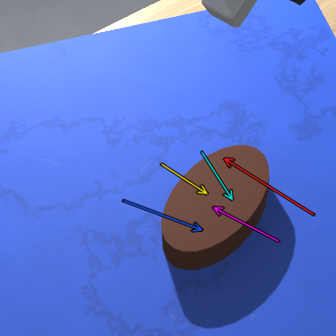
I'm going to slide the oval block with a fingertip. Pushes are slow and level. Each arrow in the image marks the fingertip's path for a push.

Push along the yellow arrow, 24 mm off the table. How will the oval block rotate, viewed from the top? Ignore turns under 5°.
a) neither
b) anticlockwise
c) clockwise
a
